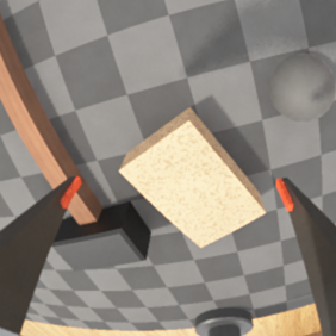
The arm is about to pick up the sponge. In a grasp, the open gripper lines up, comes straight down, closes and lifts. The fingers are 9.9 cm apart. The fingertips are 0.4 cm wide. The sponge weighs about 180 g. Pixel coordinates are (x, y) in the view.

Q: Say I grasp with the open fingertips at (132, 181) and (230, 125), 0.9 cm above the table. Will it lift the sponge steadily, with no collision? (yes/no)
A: yes
